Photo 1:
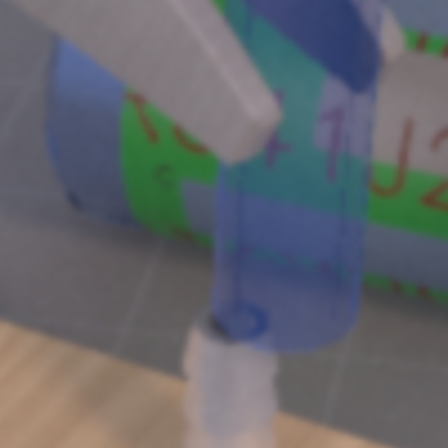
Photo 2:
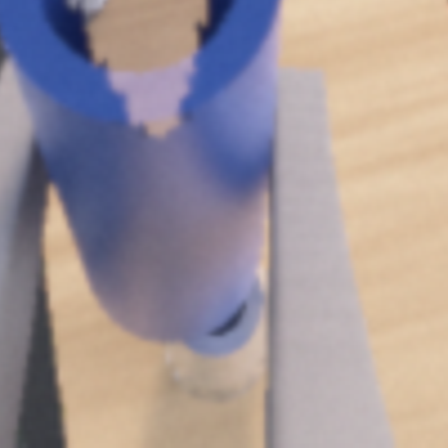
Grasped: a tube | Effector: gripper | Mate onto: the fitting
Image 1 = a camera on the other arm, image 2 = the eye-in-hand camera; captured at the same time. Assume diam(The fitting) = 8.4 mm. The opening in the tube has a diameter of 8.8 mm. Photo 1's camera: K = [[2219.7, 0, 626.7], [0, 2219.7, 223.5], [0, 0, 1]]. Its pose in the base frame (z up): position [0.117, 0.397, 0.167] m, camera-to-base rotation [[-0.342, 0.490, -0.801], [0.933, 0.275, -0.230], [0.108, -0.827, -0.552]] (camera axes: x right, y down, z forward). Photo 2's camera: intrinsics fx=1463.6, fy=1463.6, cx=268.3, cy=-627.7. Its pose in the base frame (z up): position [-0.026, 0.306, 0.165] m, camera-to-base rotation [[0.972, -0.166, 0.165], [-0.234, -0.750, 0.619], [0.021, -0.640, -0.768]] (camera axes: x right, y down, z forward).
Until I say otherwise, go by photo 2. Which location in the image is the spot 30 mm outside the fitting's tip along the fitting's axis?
[211, 211]
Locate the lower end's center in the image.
[172, 236]
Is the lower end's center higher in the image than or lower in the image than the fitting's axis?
Higher
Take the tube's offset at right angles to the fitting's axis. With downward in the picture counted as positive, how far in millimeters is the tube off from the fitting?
-3.5 mm
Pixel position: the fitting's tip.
[215, 299]
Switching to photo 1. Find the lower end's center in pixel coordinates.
[285, 310]
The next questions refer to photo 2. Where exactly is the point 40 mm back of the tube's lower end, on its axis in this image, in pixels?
[149, 49]
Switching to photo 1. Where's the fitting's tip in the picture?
[231, 321]
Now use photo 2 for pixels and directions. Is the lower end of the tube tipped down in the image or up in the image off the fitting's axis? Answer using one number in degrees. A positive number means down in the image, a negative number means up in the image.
2
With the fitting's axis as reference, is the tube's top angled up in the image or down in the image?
Up
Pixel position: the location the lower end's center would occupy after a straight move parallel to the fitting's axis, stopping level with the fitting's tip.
[173, 240]
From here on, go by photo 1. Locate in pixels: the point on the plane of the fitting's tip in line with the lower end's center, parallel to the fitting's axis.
[285, 322]
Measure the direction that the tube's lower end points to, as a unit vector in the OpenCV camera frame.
[-0.14, 0.81, 0.57]
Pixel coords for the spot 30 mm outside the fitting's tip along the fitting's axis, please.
[235, 23]
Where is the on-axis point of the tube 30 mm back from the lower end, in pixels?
[304, 16]
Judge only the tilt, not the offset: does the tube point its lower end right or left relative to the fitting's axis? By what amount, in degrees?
Left, 2 degrees
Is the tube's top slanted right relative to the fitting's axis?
Yes
